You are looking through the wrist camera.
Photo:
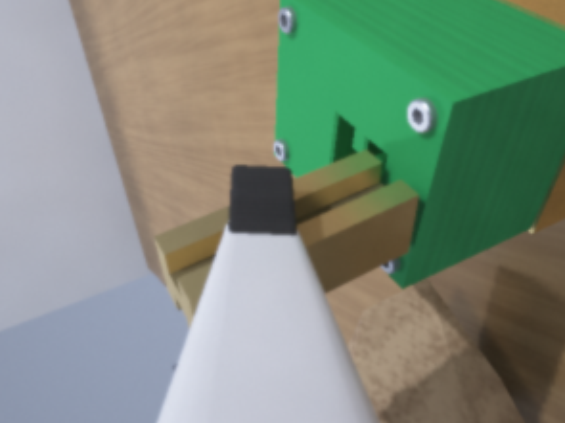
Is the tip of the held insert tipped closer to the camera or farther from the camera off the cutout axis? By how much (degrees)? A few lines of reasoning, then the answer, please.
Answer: Tip at [387, 200]
30 mm back along its center line: [267, 255]
If it were straight, that would be at [267, 247]
The difference has a component of 3.2 px farther from the camera
At about 1.78 px/mm, that's 3.2 / 1.78 = 1.8 mm
Its back end leans asin(1.8 / 30) = 3° that way, so its tip points closer to the camera
Answer: 3 degrees closer
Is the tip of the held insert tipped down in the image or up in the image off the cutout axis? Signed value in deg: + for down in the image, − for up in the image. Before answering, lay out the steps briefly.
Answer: Tip at [387, 200]
30 mm back along its center line: [267, 255]
If it were straight, that would be at [267, 247]
The difference has a component of 7.1 px down in the image
At about 5.02 px/mm, that's 7.1 / 5.02 = 1.4 mm
Its back end leans asin(1.4 / 30) = 3° that way, so its tip points up in the image
Answer: -3
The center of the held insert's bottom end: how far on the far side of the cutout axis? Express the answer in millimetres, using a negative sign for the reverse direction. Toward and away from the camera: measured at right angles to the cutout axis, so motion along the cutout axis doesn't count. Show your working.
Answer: Tip at [387, 200], cutout at [354, 166]
Gap along the axis ≈ 2.0 mm
Pushed straight in, it lands at [394, 198]
Its miss has a component of 25.1 px closer to the camera
Scale that way ≈ 2.43 px/mm
Offset = 25.1 / 2.43 = 10.3 mm
Answer: -10.3
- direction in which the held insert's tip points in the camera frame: [0.88, -0.35, 0.32]
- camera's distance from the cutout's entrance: 13.5 cm
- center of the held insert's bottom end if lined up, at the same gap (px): [348, 168]
